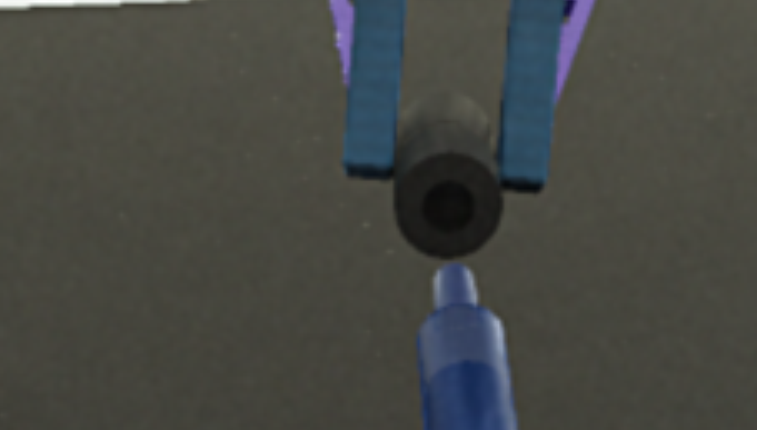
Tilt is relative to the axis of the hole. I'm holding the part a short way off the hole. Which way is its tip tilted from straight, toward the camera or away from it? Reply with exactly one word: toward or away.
toward
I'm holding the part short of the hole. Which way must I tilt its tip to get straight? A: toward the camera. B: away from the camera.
B
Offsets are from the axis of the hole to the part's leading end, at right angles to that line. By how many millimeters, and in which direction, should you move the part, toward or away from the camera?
3.3 mm toward the camera
